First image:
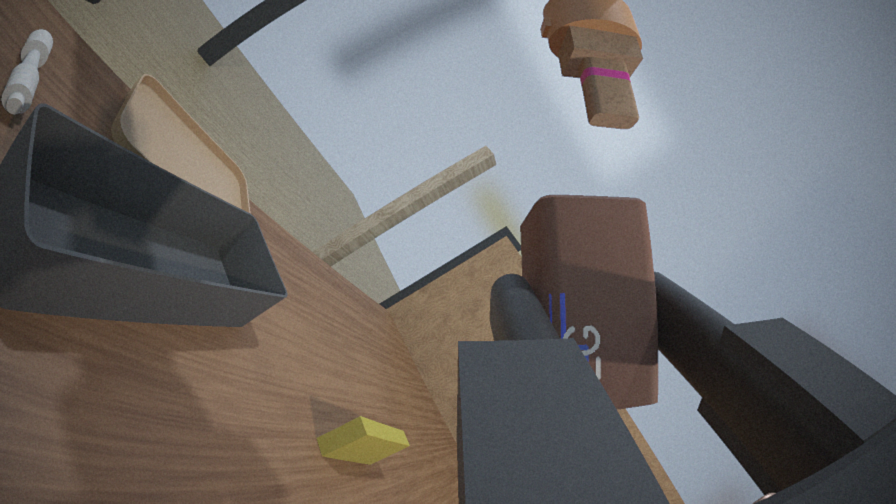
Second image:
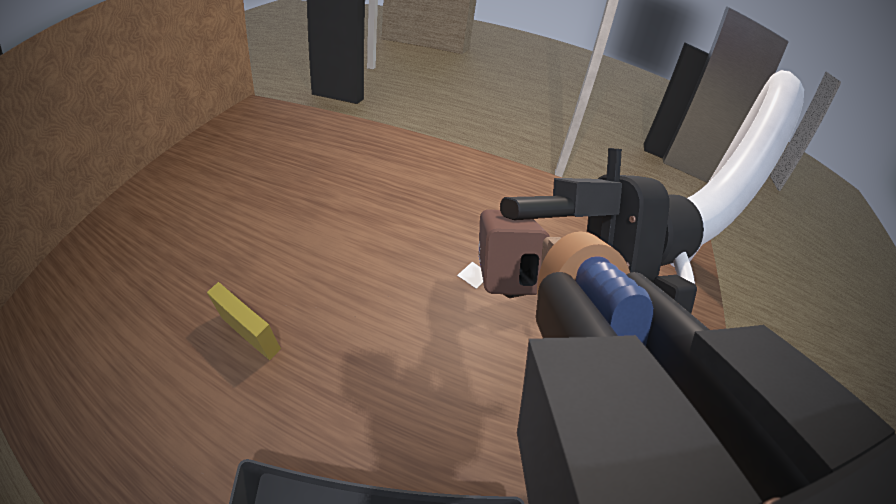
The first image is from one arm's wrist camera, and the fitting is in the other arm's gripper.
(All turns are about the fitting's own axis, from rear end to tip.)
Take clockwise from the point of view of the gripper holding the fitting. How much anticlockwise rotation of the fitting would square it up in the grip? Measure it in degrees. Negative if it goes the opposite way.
0
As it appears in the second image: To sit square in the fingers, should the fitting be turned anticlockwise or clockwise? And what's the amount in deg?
0 deg
